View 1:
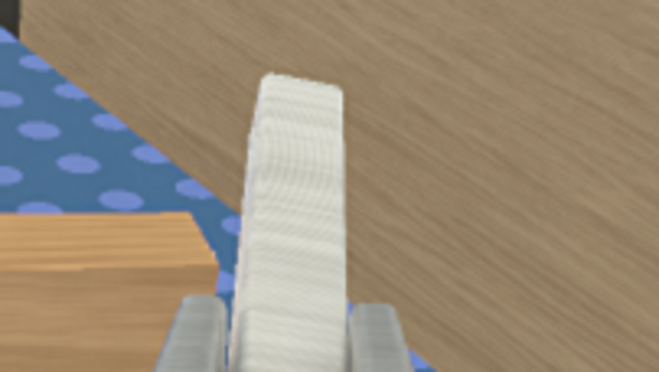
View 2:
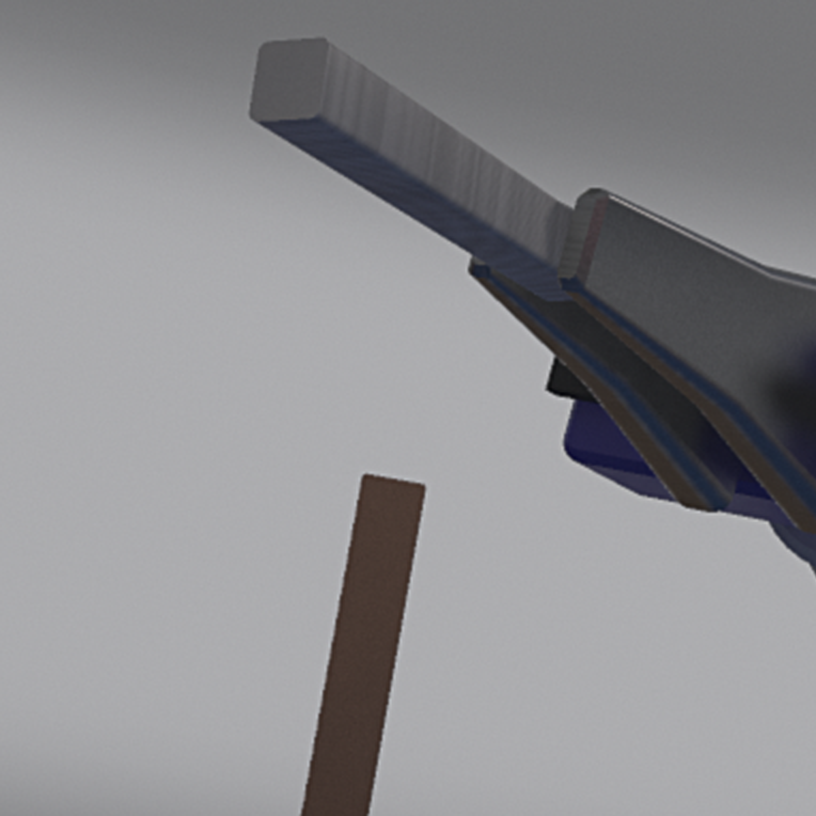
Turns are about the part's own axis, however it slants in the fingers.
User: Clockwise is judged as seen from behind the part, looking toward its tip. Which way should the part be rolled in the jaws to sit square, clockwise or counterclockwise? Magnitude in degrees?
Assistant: 9.0° counterclockwise
